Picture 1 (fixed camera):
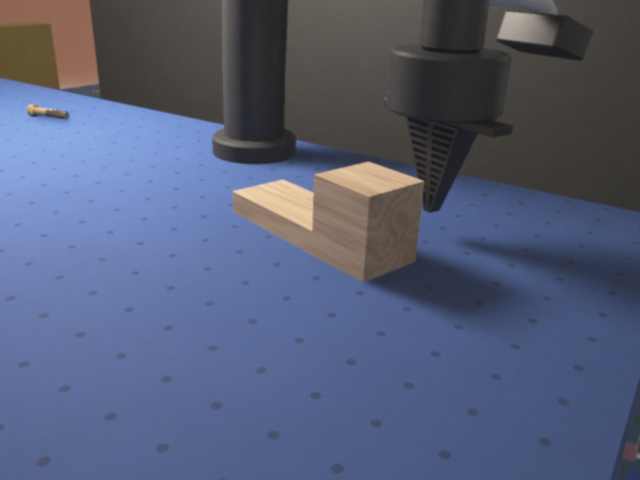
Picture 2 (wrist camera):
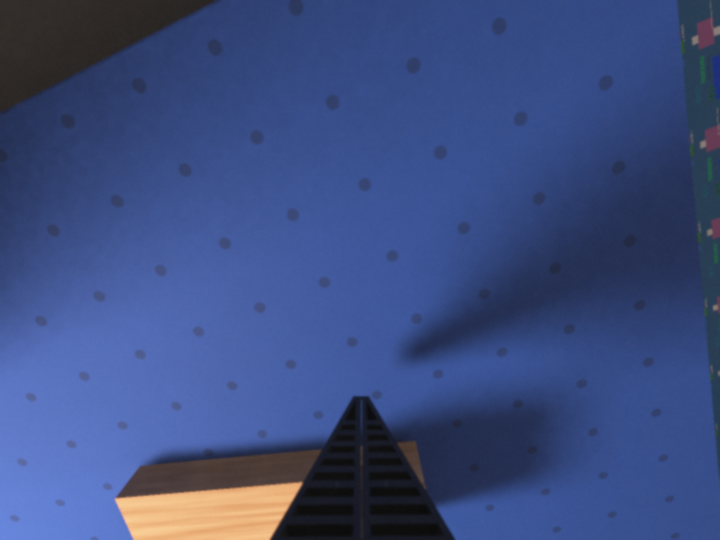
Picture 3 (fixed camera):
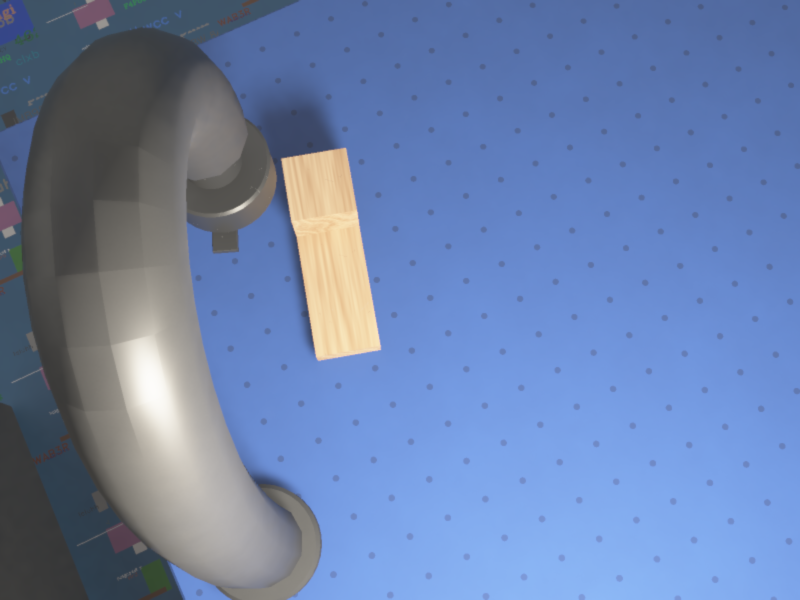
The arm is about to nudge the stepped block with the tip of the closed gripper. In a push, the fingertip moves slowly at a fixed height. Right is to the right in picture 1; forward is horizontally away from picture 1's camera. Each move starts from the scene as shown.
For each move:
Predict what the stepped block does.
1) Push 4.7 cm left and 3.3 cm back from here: It slides, and turns clockwise by about 10° (seen from above).
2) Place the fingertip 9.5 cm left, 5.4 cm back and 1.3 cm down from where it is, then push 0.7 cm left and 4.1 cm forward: It slides, and turns clockwise by about 10° (seen from above).
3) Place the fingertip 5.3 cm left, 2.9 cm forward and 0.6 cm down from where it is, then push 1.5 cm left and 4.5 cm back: It slides along with almost no turn.
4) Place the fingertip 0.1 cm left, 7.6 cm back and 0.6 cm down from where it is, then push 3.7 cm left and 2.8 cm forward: It slides along with almost no turn.
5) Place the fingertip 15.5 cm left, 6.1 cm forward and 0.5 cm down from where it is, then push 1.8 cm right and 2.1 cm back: It slides along with almost no turn.
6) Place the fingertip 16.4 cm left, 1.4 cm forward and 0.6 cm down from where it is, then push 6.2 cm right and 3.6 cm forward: It slides, and turns clockwise by about 30° (seen from above).
